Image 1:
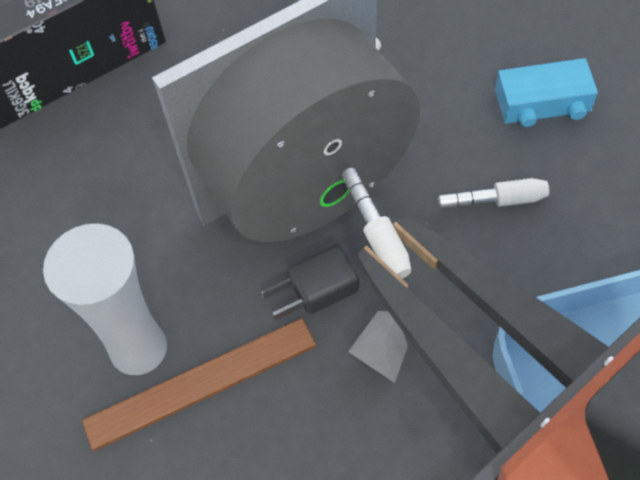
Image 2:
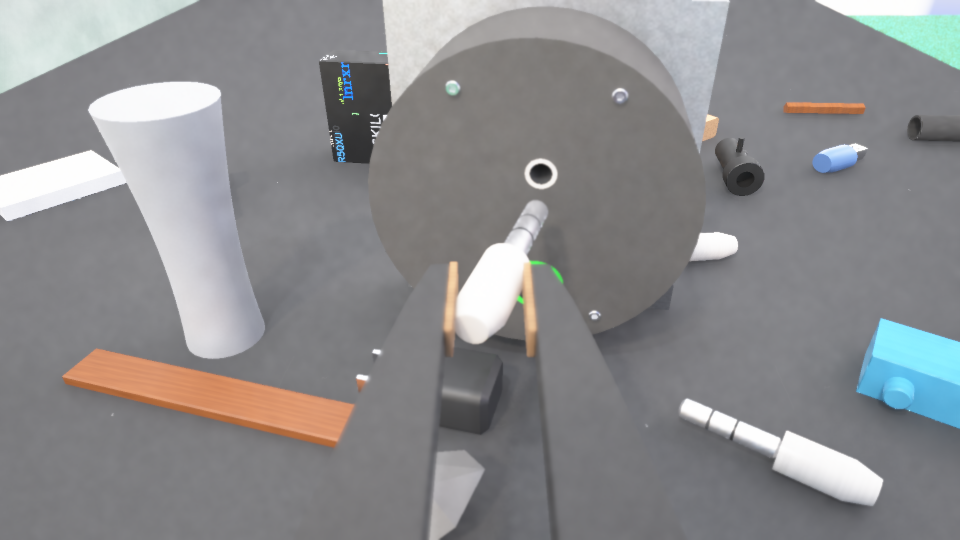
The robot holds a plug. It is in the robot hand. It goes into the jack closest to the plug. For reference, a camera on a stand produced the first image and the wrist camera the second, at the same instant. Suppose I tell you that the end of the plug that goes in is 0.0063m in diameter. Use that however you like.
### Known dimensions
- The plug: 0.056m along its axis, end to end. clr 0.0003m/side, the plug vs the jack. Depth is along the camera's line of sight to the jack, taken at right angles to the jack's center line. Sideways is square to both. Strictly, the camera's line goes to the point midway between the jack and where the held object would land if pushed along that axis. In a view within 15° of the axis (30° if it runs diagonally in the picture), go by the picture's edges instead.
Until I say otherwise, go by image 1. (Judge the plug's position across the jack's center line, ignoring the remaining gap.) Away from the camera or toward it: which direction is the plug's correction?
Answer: Toward the camera.
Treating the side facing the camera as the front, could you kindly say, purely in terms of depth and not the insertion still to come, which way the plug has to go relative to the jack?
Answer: Toward the front
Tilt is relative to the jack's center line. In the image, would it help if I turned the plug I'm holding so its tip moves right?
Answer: No
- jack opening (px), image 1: (332, 147)
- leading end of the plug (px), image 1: (347, 171)
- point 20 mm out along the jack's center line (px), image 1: (358, 178)
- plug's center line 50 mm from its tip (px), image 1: (396, 263)
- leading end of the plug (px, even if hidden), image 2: (537, 209)
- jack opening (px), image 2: (540, 173)
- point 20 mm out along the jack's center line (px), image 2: (534, 205)
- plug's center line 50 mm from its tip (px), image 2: (479, 313)
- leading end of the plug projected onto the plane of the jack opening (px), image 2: (541, 191)
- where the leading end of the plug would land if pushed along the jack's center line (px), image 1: (333, 153)
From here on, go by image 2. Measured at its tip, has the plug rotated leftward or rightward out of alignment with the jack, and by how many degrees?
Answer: Rightward, 9°
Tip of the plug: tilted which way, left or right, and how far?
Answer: 9° to the right
